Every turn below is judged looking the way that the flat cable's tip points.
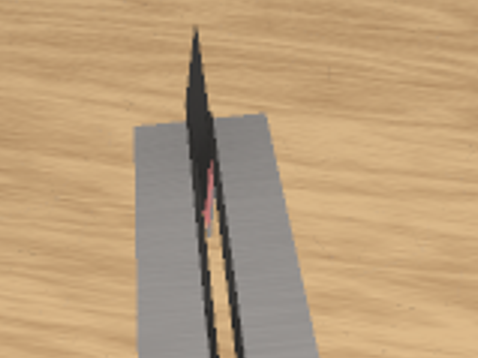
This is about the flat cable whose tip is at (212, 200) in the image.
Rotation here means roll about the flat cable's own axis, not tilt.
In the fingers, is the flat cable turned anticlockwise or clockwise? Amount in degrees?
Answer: clockwise, 12°
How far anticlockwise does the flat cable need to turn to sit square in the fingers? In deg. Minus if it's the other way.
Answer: +12
